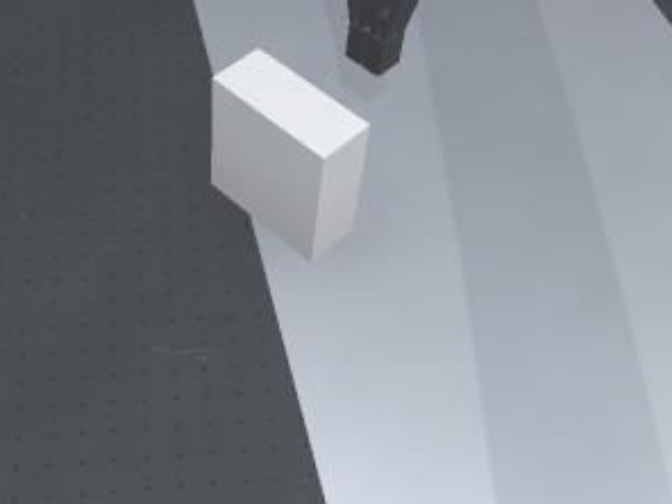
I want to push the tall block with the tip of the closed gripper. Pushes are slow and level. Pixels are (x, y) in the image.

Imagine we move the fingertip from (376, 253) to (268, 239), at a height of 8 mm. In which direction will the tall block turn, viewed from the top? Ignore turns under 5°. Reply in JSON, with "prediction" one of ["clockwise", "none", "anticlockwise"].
{"prediction": "clockwise"}
